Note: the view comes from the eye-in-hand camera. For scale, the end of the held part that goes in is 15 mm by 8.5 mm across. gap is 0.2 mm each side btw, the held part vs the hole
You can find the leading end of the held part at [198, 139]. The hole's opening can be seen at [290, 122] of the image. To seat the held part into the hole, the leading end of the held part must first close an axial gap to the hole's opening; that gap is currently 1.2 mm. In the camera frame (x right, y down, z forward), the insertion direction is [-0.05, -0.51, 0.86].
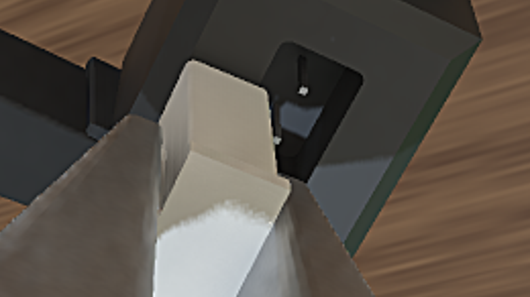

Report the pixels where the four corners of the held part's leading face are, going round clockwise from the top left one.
[188, 56], [270, 90], [207, 218], [127, 187]
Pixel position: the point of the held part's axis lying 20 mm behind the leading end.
[200, 233]
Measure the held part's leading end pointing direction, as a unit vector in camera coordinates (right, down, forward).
[-0.09, -0.47, 0.88]
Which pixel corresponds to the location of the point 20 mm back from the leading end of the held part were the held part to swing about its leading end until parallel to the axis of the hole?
[190, 242]
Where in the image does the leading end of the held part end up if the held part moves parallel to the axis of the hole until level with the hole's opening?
[198, 134]
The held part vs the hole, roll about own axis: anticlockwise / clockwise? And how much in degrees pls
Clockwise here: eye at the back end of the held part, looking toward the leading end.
Anticlockwise, 1°
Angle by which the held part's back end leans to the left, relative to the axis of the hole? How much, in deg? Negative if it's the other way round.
-2
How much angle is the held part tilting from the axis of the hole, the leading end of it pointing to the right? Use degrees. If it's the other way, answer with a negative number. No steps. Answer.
-2
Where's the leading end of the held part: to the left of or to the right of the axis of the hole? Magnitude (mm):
Left, 8.9 mm
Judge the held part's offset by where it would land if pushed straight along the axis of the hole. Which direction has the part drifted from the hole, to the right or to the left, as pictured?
It has drifted to the left.
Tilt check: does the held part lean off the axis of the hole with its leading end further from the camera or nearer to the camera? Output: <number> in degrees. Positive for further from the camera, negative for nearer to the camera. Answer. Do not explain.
3
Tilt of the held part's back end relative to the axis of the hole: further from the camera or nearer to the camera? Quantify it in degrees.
Nearer, 3°
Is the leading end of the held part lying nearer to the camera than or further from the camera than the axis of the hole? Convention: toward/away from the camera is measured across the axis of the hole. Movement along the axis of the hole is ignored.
Further
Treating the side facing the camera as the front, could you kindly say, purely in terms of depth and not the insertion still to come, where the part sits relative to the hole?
Behind it
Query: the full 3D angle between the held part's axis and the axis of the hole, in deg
3°
